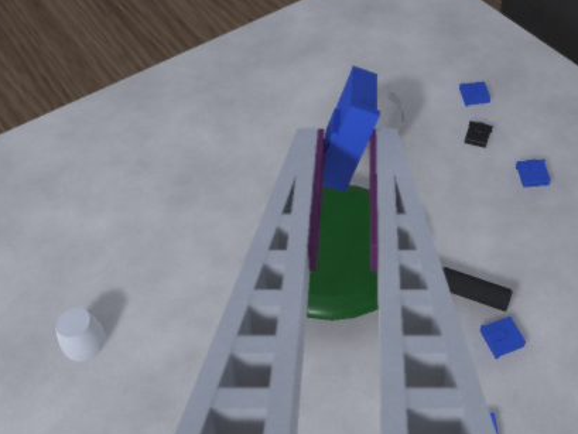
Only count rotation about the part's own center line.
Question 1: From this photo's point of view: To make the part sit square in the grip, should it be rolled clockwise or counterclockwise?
counterclockwise

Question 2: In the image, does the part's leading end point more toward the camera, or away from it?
away
